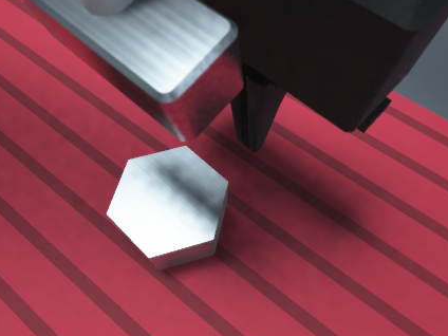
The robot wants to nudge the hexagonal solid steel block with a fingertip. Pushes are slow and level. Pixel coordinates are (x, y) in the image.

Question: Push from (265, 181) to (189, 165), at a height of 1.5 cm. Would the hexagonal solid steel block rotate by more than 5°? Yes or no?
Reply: Yes
